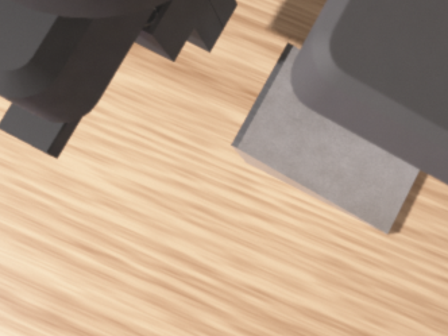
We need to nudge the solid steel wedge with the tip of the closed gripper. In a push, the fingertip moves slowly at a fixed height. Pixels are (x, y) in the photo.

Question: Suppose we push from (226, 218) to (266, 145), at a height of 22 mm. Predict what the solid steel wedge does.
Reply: It slides, and turns clockwise by about 10° (seen from above).
